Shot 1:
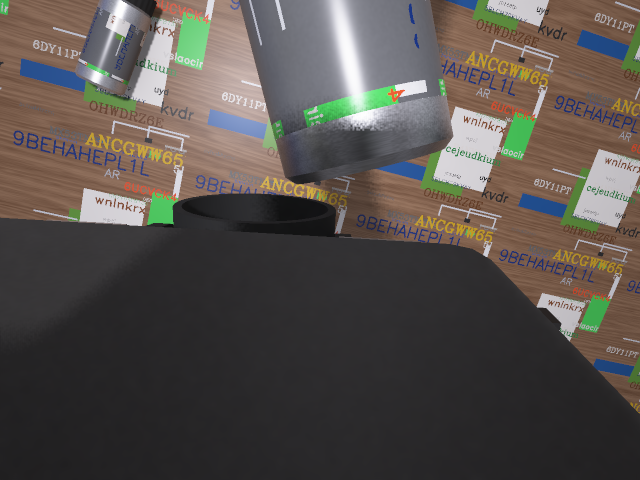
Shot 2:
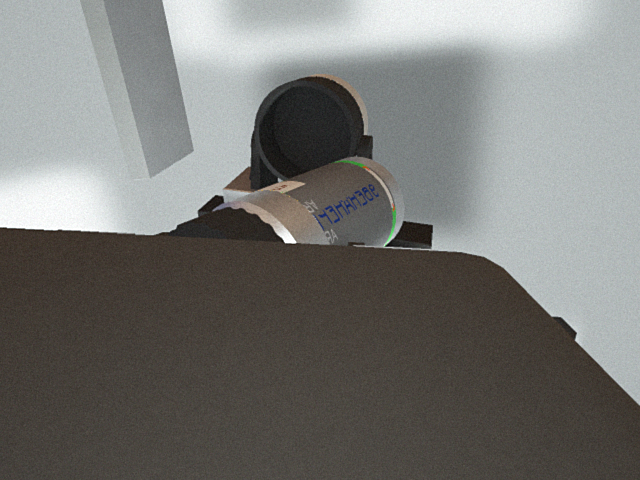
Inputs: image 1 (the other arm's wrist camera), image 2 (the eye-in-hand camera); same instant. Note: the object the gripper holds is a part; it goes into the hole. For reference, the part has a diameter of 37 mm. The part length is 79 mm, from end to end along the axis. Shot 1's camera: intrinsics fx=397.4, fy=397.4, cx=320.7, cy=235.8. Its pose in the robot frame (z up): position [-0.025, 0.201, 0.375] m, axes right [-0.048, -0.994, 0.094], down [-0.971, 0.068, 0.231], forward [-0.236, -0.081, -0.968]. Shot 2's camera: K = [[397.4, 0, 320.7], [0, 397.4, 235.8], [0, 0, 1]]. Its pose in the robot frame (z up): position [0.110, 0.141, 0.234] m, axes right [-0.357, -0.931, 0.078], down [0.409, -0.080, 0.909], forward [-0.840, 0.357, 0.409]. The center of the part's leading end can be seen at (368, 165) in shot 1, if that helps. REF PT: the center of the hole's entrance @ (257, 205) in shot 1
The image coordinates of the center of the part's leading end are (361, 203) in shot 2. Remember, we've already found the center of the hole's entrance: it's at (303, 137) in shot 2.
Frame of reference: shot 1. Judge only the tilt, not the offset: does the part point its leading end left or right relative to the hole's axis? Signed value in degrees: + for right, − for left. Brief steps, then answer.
Leading end at (368, 165)
30 mm back along its center line: (337, 22)
If it were straight, that would be at (380, 15)
The difference has a component of 41.8 px left
At about 4.87 px/mm, that's 41.8 / 4.87 = 8.6 mm
Its back end leans asin(8.6 / 30) = 17° that way, so its leading end points right
So: 17
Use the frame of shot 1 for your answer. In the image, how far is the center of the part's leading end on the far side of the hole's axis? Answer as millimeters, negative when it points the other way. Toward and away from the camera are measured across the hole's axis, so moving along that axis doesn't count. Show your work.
Shot 1: leading end at (368, 165), hole at (257, 205)
Shot 2: leading end at (361, 203), hole at (303, 137)
Let g be the gap along the axis, d the offset away from shot 1's camera, and s the offset to the right in shot 1
s ≈ 27.0 mm
In shot 1 it looks 9.4 mm out along the axis: 0.98 g + 0.18 d - 0.02 s = 9.4
In shot 2 it looks 33.2 mm across the axis (down is positive): -0.81 d + 0.58 s = 33.2
Solving: g = 14.1 mm, d = -21.7 mm
So: -21.7
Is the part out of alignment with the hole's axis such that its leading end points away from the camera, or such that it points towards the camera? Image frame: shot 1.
towards
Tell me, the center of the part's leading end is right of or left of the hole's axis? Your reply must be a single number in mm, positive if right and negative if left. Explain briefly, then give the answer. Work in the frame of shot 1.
Leading end at (368, 165), hole at (257, 205)
Gap along the axis ≈ 14.1 mm
Pushed straight in, it lands at (363, 227)
Its miss has a component of 106.2 px right
Scale that way ≈ 3.93 px/mm
Offset = 106.2 / 3.93 = 27.0 mm
So: 27.0
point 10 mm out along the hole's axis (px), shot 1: (257, 169)
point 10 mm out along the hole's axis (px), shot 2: (295, 143)
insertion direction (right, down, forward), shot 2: [0.26, -0.44, 0.86]
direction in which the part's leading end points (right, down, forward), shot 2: [0.53, -0.33, 0.78]
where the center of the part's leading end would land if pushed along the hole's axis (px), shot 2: (367, 191)
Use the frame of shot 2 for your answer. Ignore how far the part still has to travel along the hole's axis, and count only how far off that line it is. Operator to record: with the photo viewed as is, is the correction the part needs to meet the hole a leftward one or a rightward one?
Leftward
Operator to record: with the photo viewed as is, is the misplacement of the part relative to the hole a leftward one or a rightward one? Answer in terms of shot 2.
Rightward
